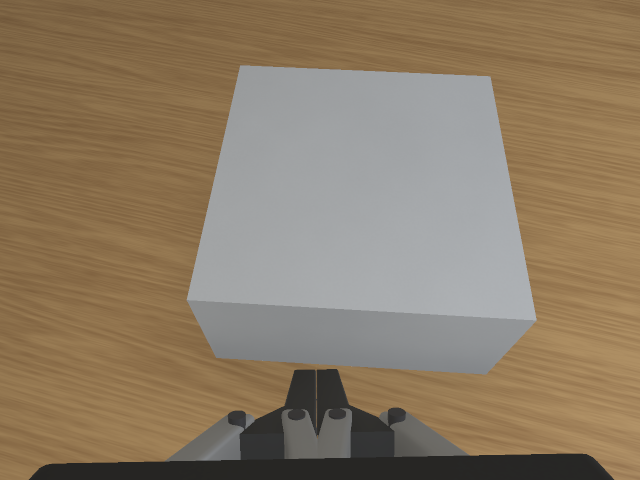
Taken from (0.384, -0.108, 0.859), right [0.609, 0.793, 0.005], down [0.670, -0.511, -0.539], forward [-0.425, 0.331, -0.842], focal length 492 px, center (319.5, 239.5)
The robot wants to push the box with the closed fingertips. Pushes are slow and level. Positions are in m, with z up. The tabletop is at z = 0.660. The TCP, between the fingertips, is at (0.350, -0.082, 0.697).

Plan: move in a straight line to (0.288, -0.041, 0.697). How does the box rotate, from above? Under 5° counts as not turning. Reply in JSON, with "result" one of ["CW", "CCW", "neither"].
{"result": "CW"}

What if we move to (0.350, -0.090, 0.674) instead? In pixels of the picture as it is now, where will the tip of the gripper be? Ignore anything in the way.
(299, 428)

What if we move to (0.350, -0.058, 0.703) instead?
(373, 347)

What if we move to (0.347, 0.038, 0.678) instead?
(528, 233)

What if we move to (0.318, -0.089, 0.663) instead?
(255, 366)

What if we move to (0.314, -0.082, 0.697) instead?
(253, 314)

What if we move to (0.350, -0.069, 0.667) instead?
(344, 397)
